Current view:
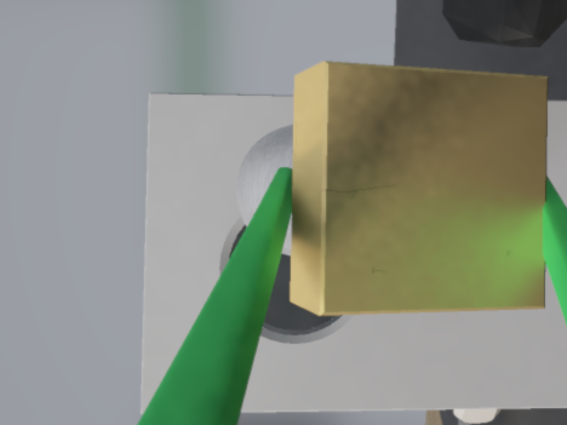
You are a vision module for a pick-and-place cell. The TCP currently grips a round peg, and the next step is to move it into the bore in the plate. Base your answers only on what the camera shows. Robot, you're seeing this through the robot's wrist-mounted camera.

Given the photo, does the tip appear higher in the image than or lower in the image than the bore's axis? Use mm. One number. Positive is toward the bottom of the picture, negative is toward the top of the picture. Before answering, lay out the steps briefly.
Tip at (299, 190), bore at (295, 267)
Gap along the axis ≈ 16.4 mm
Pushed straight in, it lands at (300, 195)
Its miss has a component of 72.5 px toward the top of the picture
Scale that way ≈ 3.98 px/mm
Offset = 72.5 / 3.98 = 18.2 mm
Final answer: -18.2
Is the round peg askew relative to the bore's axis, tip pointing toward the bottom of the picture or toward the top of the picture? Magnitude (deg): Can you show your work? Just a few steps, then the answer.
Tip at (299, 190)
50 mm back along its center line: (366, 190)
If it were straight, that would be at (296, 169)
The difference has a component of 19.4 px toward the bottom of the picture
At about 5.5 px/mm, that's 19.4 / 5.5 = 3.5 mm
Its tail end leans asin(3.5 / 50) = 4° that way, so its tip points toward the top of the picture
Final answer: Up, 4°
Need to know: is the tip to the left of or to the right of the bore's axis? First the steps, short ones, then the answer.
Tip at (299, 190), bore at (295, 267)
Gap along the axis ≈ 16.4 mm
Pushed straight in, it lands at (300, 195)
Its miss has a component of 3.7 px right
Scale that way ≈ 4.0 px/mm
Offset = 3.7 / 4.0 = 0.9 mm
Final answer: Right
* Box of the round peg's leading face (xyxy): [243, 134, 353, 246]
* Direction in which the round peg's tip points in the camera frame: [-0.34, 0.01, 0.94]
